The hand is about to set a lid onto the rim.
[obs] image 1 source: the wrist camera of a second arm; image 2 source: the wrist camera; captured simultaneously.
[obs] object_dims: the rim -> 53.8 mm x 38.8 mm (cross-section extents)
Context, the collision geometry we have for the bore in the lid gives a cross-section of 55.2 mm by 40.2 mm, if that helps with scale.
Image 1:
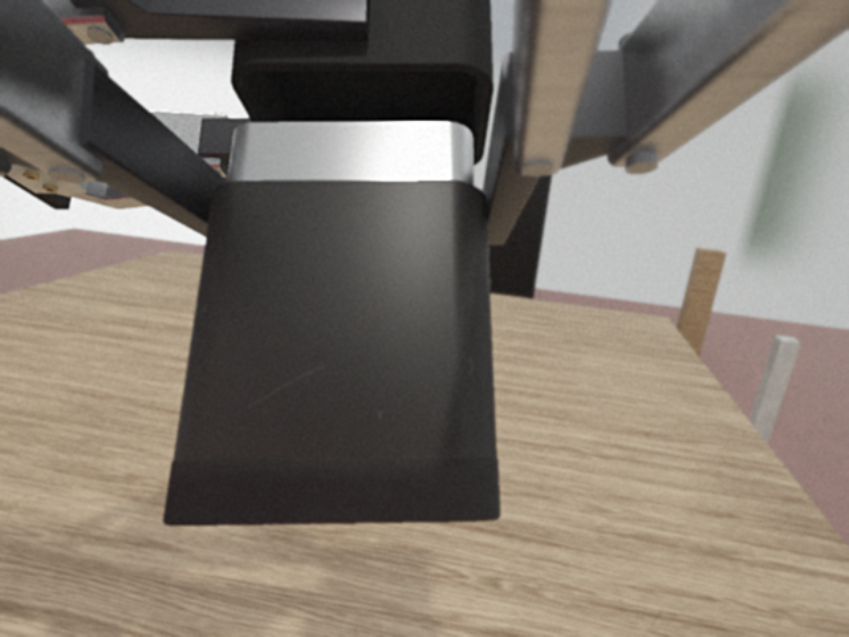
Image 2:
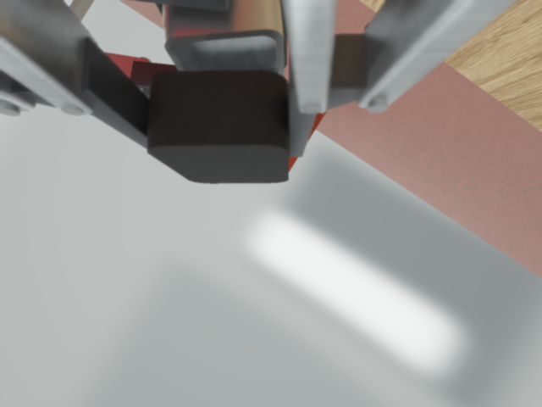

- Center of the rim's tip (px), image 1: [362, 174]
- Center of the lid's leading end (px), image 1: [371, 126]
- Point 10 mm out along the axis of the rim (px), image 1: [364, 140]
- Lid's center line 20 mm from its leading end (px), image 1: [373, 59]
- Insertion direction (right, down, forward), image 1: [0.01, 0.95, -0.32]
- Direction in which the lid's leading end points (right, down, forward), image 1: [0.01, 0.97, -0.24]
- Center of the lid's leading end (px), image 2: [231, 110]
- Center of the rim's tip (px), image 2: [234, 77]
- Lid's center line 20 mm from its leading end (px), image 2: [230, 160]
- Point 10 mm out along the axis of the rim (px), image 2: [236, 101]
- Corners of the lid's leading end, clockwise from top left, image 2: [140, 70], [288, 69], [288, 134], [195, 135]
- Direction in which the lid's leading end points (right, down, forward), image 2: [-0.01, -0.99, 0.13]
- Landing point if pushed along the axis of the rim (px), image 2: [229, 80]
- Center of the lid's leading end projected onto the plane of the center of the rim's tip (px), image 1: [369, 168]

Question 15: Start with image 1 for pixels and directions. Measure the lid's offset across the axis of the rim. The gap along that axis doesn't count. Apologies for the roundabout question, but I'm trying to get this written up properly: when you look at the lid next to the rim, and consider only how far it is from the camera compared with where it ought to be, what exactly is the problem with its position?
It's too close to the camera

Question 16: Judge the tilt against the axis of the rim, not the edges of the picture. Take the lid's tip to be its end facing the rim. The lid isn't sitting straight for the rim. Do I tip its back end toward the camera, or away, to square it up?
Away

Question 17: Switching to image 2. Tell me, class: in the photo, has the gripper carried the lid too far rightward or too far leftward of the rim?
It has carried it too far leftward.

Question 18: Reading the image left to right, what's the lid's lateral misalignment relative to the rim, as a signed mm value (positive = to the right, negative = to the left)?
-2.2 mm
